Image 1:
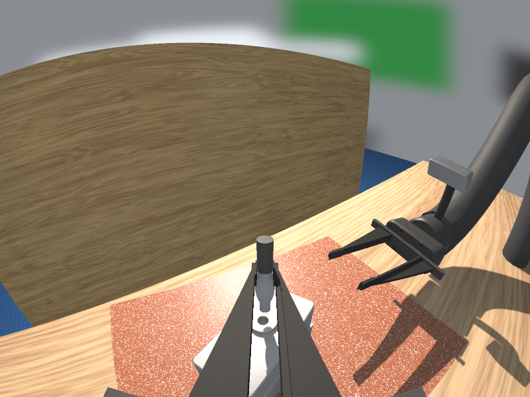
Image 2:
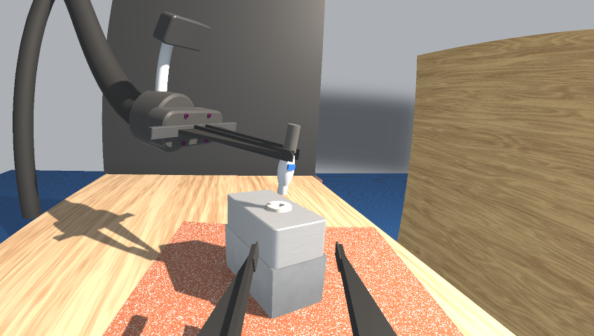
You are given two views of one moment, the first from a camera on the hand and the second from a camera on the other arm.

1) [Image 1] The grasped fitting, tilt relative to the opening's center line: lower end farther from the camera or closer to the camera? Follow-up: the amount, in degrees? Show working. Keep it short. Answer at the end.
If it were straight, the grasped fitting would be seen about 38° from end-on
It's seen about 46° from end-on
Its back end leans 46 - 38 = 8° farther from the camera, so its lower end points closer to the camera
=> 8° closer
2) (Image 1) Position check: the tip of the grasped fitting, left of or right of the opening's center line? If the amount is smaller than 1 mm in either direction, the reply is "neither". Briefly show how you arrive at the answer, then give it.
Lower end at [264, 309], opening at [263, 320]
Gap along the axis ≈ 11.3 mm
Pushed straight in, it lands at [265, 317]
Its miss has a component of 2.0 px right
Scale that way ≈ 1.29 px/mm
Offset = 2.0 / 1.29 = 1.6 mm
=> Right
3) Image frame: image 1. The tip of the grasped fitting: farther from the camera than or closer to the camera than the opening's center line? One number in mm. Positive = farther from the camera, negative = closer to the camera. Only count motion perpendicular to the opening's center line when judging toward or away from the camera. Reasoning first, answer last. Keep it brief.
Image 1: lower end at [264, 309], opening at [263, 320]
Image 2: lower end at [281, 193], opening at [279, 204]
Let g be the gap along the axis, d the offset away from image 1's camera, and s the offset to the right in image 1
s ≈ 1.6 mm
In image 1 it looks 8.7 mm out along the axis: 0.58 g + 0.82 d - 0.01 s = 8.7
In image 2 it looks 9.9 mm out along the axis: 0.95 g - 0.14 d - 0.28 s = 9.9
Solving: g = 11.3 mm, d = 2.6 mm
=> 2.6
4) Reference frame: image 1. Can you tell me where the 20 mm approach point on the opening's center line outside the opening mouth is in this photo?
[262, 304]
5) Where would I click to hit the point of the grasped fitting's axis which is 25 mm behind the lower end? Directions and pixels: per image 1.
[264, 283]
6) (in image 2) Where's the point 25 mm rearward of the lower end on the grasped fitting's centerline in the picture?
[286, 165]
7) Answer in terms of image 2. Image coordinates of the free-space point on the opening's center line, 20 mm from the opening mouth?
[280, 182]
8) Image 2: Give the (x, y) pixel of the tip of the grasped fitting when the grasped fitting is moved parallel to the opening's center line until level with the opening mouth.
[281, 205]
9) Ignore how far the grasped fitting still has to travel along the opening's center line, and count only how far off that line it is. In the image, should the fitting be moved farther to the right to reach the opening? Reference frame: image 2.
No
